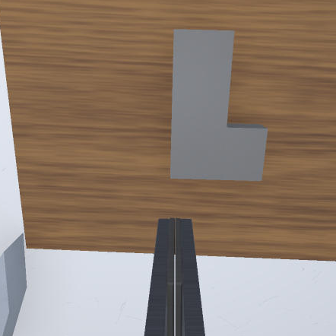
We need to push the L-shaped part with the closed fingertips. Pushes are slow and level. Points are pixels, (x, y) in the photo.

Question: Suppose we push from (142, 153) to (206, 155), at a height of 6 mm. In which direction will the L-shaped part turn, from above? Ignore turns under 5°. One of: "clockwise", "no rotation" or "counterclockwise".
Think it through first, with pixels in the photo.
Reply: In the photo, it goes mostly right.
The center of mass is at (208, 118).
The push's line passes below the center of mass.
Pushing right, below the center of mass, turns it counterclockwise.
Answer: counterclockwise
